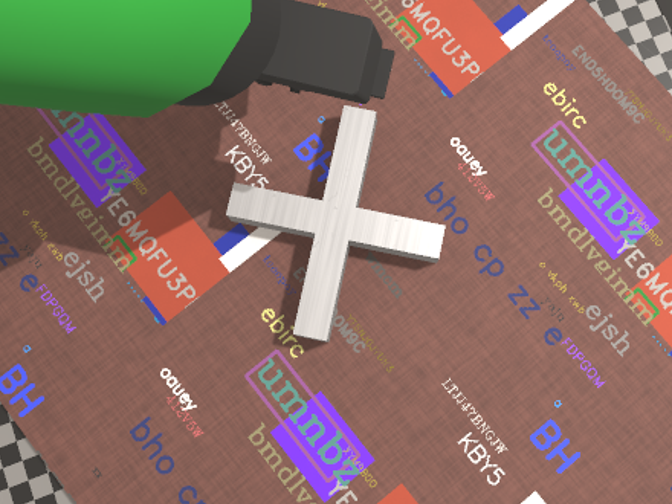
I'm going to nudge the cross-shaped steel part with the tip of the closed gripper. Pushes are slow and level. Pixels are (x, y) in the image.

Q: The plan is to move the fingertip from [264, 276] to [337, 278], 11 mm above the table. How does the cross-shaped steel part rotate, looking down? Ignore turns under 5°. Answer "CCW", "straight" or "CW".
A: CCW
